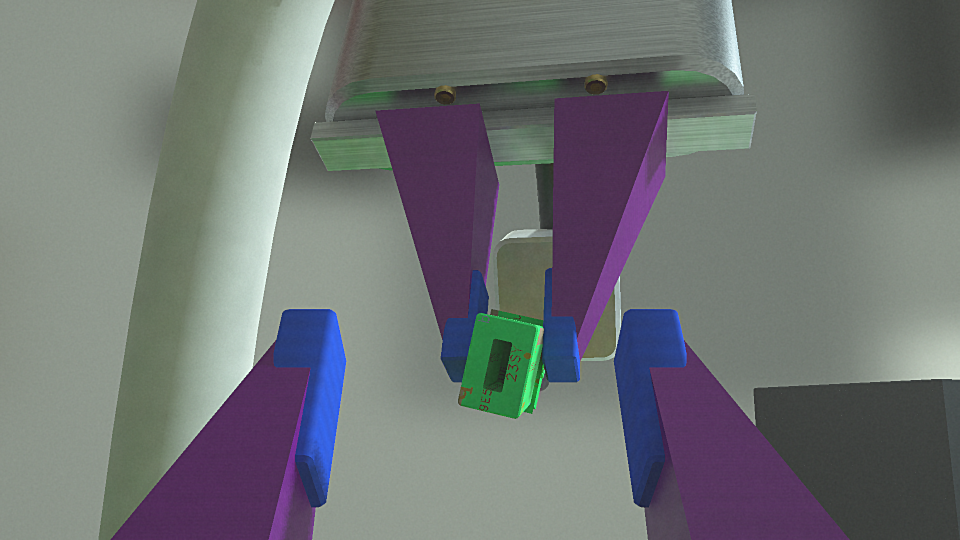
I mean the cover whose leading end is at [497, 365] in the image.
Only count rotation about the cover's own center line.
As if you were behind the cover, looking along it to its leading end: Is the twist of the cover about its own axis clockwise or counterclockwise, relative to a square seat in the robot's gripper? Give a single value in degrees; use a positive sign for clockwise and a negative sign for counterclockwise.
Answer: -13
